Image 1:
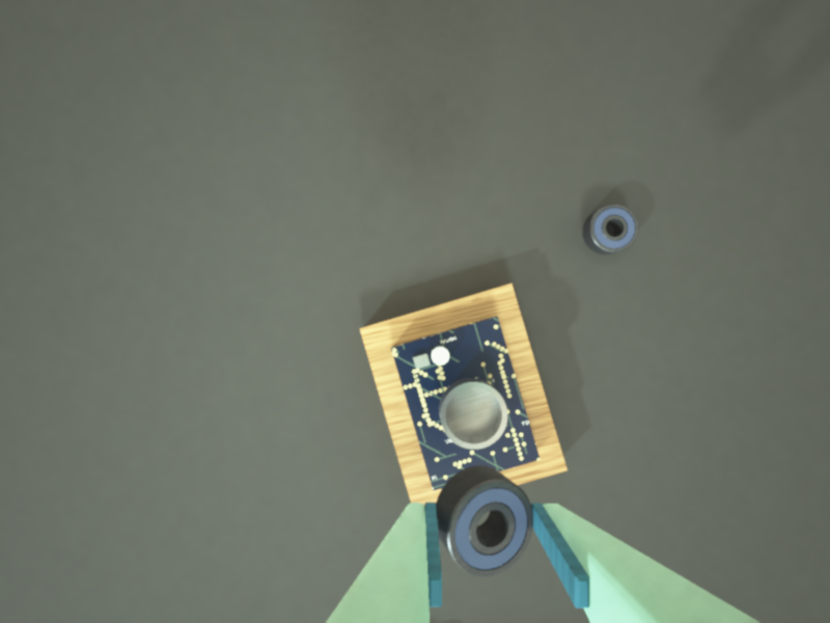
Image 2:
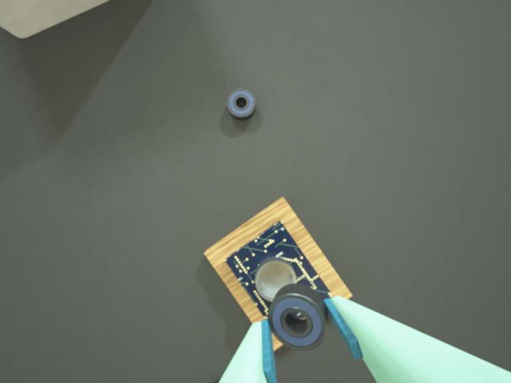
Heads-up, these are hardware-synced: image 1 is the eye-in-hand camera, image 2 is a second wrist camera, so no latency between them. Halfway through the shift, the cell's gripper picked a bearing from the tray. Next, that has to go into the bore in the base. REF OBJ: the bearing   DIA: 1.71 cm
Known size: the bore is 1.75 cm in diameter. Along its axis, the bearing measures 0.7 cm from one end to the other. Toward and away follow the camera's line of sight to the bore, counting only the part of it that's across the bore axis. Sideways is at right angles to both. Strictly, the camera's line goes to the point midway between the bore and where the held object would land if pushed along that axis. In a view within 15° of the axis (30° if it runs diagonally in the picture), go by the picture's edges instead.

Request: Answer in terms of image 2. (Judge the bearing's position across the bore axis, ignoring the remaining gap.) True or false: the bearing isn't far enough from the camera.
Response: True
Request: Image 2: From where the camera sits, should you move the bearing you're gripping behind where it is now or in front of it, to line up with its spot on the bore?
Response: Behind
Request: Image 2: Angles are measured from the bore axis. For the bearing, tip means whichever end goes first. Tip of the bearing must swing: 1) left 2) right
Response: 1
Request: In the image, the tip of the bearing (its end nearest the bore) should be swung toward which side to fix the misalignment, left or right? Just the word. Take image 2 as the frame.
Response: left
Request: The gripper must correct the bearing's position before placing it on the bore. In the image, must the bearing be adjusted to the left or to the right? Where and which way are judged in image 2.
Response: To the left
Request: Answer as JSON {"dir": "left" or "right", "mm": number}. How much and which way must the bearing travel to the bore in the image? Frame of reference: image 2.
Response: {"dir": "left", "mm": 5.9}
